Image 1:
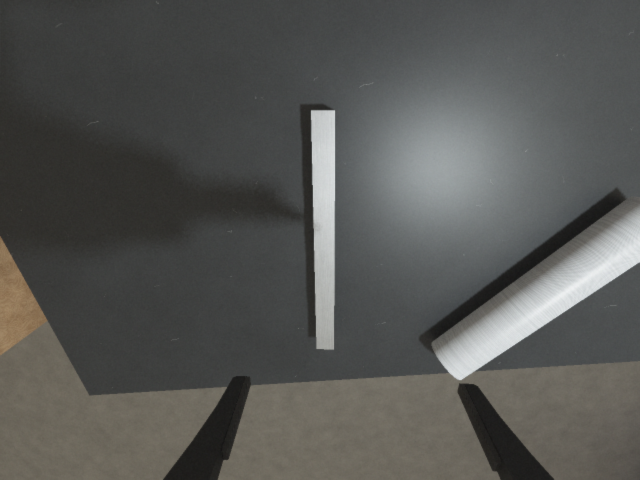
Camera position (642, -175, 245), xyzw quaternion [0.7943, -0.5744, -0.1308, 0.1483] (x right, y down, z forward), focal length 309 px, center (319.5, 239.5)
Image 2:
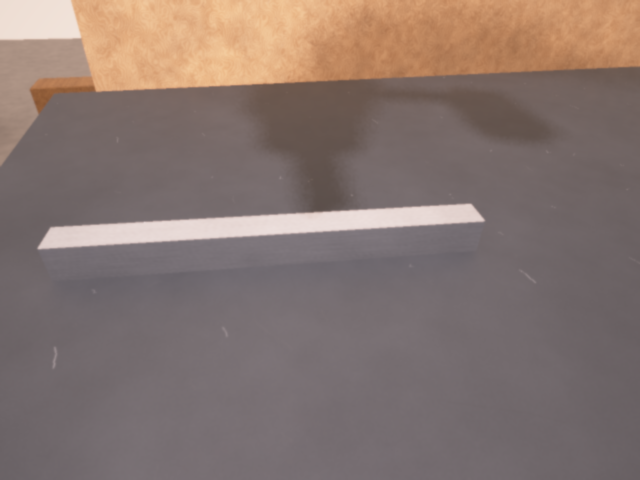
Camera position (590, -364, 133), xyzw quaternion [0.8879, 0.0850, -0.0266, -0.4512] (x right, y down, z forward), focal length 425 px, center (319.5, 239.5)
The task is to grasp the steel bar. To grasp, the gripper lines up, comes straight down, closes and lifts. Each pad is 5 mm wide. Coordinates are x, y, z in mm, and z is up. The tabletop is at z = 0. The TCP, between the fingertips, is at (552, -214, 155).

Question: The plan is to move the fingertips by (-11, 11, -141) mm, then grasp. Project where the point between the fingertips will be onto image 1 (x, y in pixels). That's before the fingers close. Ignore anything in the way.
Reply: (325, 249)

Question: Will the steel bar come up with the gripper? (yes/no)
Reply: yes
